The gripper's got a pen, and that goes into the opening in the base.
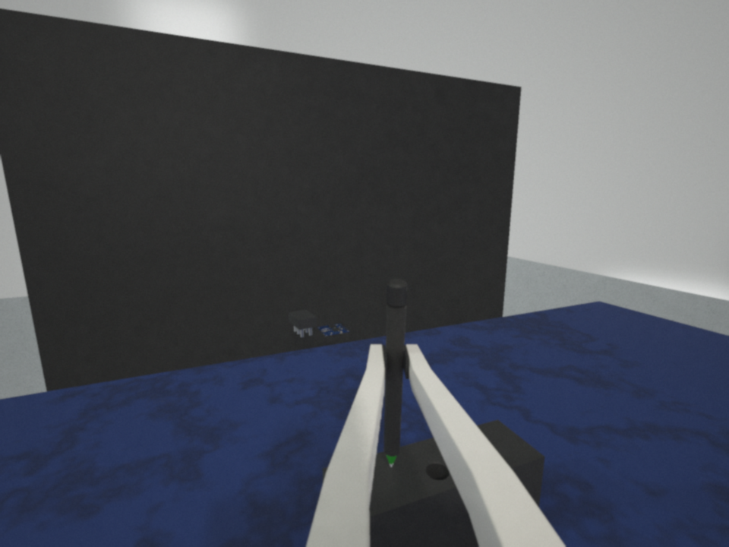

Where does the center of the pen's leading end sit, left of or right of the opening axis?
left

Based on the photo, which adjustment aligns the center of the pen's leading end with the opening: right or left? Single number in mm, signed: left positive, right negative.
-23.5

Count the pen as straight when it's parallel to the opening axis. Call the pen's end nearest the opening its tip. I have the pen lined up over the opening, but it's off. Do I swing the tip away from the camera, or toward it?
Toward the camera.

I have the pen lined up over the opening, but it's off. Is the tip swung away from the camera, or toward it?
Away from the camera.

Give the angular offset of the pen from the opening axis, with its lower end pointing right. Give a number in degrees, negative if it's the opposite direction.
-1

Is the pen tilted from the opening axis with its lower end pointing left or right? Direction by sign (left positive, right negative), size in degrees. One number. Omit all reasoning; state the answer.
1

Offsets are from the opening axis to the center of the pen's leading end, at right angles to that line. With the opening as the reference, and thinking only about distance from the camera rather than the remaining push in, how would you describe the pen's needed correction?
Further from the camera

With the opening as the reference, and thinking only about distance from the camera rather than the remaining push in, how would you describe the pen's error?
Closer to the camera than the target

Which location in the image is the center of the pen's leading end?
x=391, y=466

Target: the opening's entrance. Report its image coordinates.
x=437, y=470

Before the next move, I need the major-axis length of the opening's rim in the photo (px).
24 px

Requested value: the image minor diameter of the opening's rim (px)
16 px

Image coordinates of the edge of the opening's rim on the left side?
x=425, y=469

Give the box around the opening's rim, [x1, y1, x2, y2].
[425, 462, 449, 479]

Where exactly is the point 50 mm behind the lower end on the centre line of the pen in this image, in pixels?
x=393, y=386

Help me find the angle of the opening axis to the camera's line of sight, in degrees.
51°

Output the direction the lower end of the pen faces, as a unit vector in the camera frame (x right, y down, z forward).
[0.00, 0.92, 0.38]

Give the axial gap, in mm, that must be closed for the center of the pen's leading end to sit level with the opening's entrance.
5.6 mm

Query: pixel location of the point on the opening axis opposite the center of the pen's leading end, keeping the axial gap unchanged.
x=437, y=461

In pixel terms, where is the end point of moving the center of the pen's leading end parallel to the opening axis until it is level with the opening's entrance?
x=391, y=475
